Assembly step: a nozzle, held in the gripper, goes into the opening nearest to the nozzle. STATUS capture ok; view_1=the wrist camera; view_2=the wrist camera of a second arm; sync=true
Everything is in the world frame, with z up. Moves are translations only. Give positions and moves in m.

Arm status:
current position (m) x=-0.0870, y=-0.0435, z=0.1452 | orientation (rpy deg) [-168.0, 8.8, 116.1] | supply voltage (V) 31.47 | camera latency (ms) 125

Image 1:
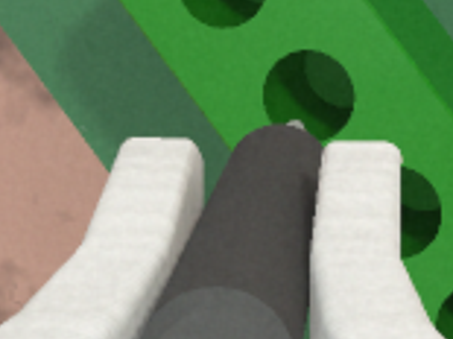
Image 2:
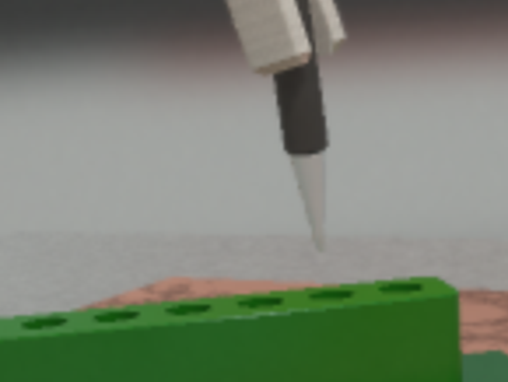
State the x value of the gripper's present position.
-0.0870 m
